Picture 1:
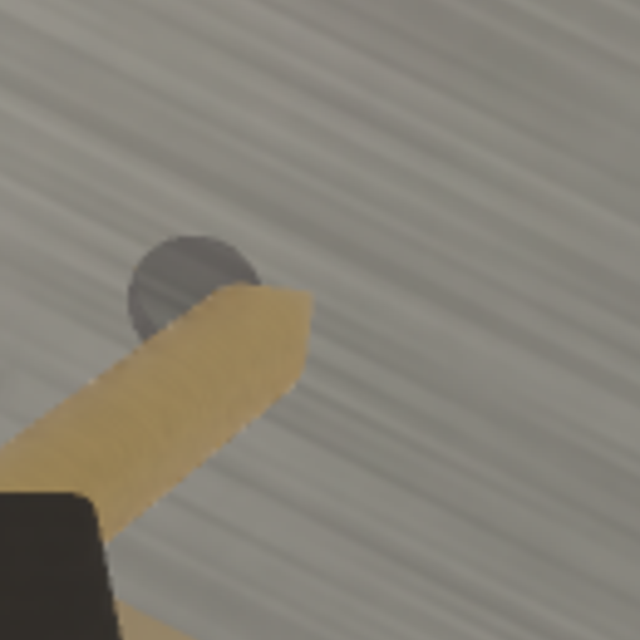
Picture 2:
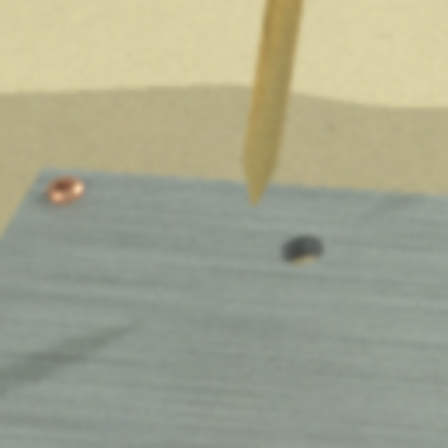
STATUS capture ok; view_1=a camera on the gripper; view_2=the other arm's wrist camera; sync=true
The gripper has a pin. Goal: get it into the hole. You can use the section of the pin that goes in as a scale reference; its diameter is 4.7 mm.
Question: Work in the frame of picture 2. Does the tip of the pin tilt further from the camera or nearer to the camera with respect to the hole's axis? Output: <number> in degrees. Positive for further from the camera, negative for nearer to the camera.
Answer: -1
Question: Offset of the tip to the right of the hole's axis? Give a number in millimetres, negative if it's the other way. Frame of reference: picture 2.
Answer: -5.2
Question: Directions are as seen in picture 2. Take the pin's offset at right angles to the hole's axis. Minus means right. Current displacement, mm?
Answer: 5.2 mm
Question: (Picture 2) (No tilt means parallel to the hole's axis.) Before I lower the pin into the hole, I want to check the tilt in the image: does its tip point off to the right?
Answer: No
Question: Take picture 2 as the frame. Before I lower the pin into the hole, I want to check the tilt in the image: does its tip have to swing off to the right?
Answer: Yes
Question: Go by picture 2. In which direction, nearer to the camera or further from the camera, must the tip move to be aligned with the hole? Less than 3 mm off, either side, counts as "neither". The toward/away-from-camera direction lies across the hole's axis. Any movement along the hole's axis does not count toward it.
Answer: Further
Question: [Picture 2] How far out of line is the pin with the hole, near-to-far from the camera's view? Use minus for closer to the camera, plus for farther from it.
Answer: -3.8 mm
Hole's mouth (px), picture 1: [195, 302]
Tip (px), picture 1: [305, 299]
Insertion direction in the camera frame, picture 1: [0.20, -0.09, 0.98]
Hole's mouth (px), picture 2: [302, 250]
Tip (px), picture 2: [253, 205]
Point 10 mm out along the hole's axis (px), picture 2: [292, 192]
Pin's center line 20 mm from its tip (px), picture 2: [273, 77]
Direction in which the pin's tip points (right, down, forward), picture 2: [-0.23, 0.85, 0.48]
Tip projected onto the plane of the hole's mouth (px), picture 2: [265, 275]
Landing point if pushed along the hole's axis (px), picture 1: [321, 227]
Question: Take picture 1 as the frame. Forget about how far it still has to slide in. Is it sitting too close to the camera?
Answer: Yes
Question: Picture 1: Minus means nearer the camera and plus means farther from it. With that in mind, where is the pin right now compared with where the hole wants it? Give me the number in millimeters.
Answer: -4.8 mm
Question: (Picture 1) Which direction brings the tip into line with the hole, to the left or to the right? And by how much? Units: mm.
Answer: 4.3 mm left
